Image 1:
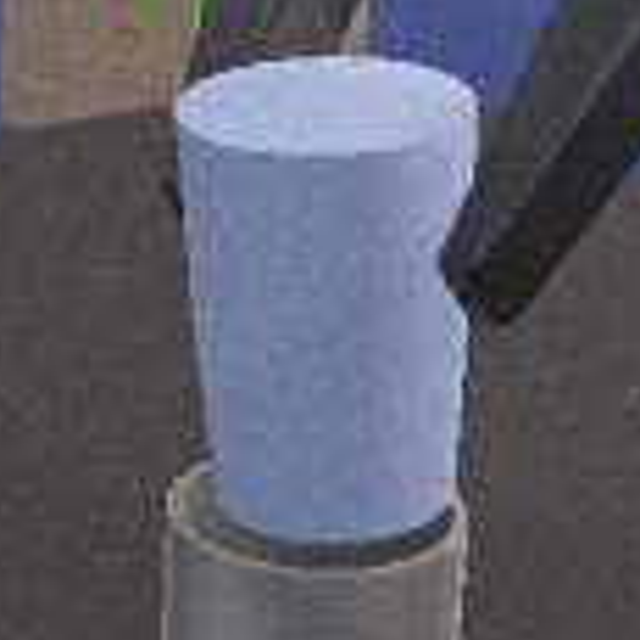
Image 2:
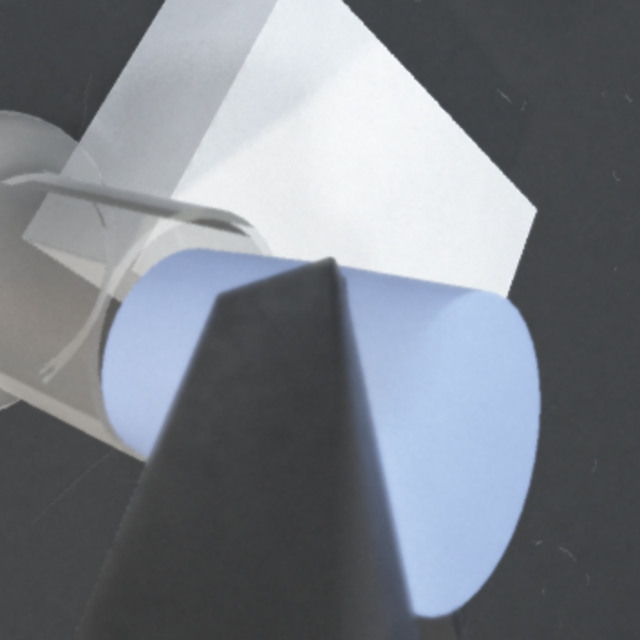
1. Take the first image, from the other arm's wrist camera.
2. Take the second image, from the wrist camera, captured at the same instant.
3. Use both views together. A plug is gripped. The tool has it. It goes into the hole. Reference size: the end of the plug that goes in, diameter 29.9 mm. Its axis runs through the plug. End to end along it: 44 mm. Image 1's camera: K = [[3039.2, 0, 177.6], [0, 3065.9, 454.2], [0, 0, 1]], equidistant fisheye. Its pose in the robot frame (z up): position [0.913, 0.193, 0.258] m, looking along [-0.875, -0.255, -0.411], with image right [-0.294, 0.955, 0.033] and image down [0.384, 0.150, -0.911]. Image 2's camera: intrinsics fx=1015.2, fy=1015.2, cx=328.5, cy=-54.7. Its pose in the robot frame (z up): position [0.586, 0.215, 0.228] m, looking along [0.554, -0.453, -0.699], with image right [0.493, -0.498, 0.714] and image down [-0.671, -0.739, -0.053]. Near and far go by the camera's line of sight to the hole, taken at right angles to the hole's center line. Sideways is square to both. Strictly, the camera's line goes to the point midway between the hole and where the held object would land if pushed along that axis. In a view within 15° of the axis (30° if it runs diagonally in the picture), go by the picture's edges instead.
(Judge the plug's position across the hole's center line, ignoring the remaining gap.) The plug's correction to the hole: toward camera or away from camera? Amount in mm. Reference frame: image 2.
Away from camera, 2 mm.
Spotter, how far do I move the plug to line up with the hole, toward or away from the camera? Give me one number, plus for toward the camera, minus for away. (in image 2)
-2 mm
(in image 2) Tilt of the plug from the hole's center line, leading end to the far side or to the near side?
near side
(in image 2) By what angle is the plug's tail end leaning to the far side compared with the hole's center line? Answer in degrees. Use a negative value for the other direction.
4
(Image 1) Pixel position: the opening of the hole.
[317, 508]
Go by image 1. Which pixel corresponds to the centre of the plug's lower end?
[335, 489]
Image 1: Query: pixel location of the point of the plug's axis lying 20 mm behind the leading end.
[331, 320]
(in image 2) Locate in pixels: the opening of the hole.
[194, 332]
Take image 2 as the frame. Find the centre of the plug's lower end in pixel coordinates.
[182, 349]
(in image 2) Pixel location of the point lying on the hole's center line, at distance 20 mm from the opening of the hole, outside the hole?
[295, 367]
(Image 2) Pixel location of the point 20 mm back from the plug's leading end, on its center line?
[293, 387]
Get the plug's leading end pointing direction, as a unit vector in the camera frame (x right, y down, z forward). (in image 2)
[-0.76, 0.03, 0.64]
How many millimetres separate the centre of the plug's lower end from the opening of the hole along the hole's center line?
1 mm
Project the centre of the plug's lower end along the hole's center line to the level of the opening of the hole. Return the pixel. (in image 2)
[176, 347]
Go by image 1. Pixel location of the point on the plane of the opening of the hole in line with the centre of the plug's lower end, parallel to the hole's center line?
[334, 498]
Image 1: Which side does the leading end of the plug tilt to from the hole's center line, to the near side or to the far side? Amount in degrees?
1 degree to the far side
